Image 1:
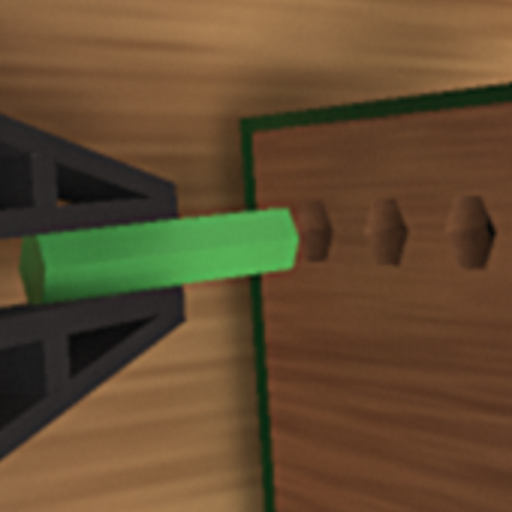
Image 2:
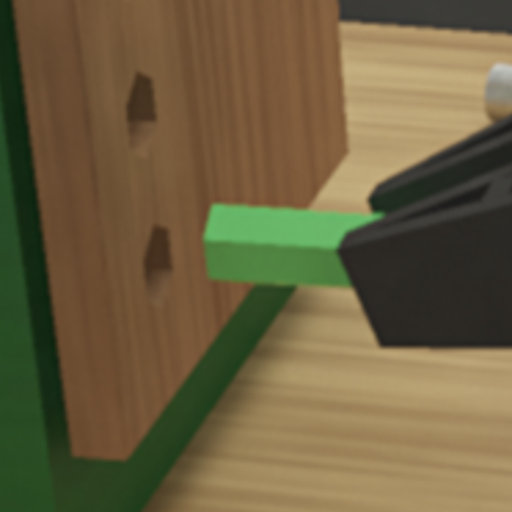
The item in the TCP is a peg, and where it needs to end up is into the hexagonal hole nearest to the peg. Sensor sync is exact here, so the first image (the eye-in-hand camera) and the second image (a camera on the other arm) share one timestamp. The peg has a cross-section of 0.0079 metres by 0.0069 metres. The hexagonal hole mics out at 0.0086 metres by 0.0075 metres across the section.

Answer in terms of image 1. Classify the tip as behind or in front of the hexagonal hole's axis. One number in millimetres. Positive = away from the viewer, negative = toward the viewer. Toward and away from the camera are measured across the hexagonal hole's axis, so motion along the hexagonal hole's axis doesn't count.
-2.6

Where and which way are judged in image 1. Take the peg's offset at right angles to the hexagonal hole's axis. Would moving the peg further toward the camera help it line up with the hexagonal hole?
No

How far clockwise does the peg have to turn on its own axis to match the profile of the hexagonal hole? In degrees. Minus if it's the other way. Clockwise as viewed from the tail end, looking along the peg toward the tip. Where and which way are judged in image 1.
2
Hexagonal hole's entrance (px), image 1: (314, 231)
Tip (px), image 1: (281, 238)
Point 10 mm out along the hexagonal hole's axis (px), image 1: (238, 240)
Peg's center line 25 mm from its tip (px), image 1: (61, 265)
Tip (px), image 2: (217, 243)
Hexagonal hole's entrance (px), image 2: (158, 265)
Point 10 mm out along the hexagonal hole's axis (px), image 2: (259, 272)
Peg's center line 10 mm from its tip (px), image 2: (319, 249)
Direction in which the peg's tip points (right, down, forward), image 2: [-0.99, -0.08, 0.15]
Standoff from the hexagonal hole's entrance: 6.0 mm
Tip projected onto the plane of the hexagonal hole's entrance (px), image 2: (156, 239)
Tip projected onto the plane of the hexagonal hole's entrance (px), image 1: (326, 233)
